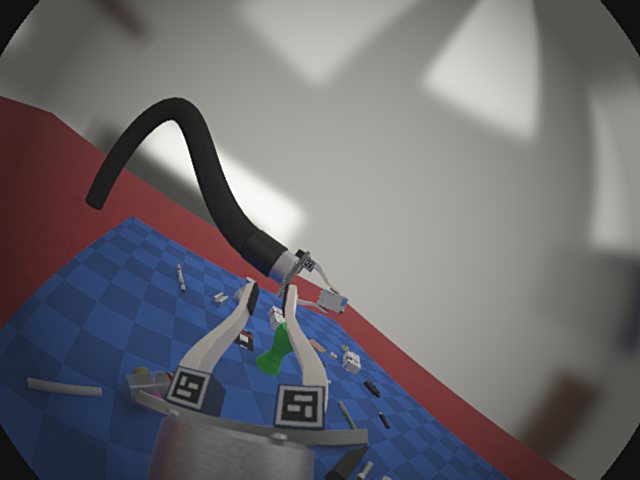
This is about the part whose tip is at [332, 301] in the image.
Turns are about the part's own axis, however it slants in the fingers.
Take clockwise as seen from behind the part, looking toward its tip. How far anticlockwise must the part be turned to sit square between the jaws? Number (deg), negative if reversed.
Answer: 13
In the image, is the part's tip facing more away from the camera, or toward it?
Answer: toward
